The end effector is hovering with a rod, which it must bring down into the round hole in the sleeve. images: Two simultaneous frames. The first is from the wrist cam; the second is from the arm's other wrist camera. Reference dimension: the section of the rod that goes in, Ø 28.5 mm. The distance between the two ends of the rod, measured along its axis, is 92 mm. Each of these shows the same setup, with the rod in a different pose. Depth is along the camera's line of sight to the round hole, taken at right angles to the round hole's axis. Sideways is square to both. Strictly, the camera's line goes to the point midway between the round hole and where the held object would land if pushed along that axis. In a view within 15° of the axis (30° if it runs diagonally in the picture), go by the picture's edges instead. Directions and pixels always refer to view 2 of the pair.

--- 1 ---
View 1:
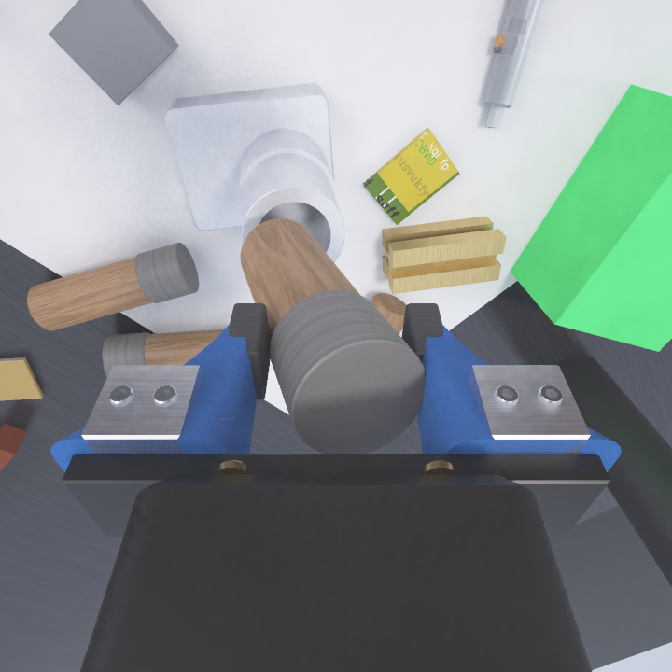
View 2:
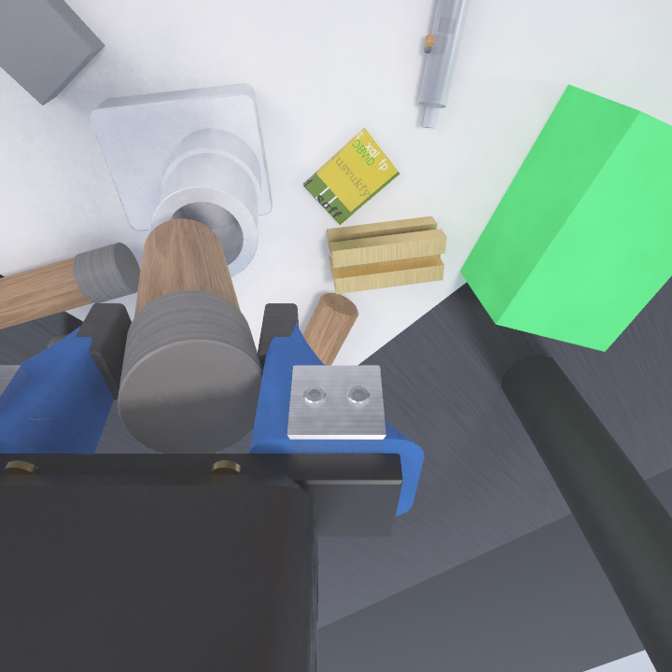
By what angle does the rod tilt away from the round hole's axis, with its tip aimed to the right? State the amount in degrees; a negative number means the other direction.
-6.2

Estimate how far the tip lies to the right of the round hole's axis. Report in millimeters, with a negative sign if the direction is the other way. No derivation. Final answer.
-6

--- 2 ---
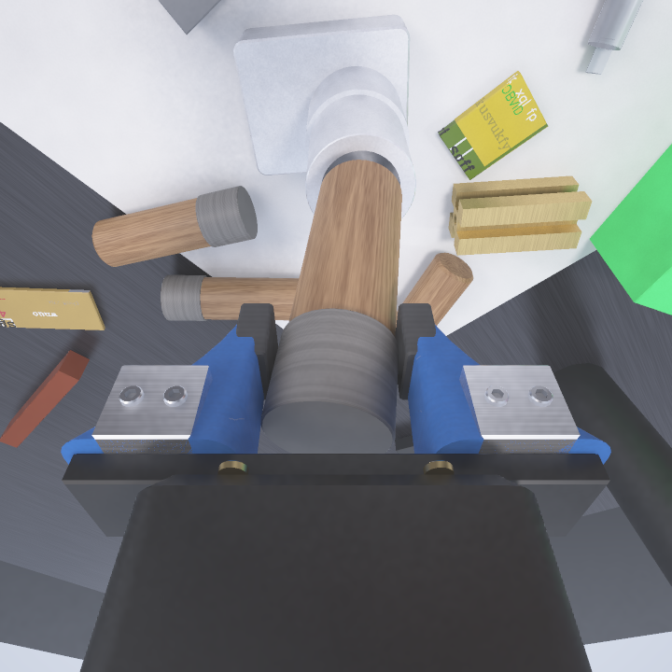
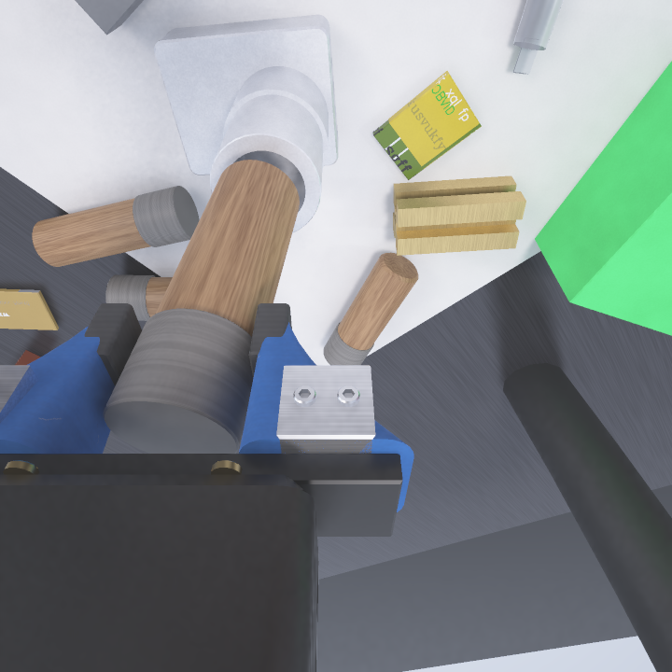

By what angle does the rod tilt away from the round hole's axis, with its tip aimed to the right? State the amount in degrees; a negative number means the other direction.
4.1

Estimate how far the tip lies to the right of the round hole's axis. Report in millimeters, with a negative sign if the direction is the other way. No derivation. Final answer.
-2
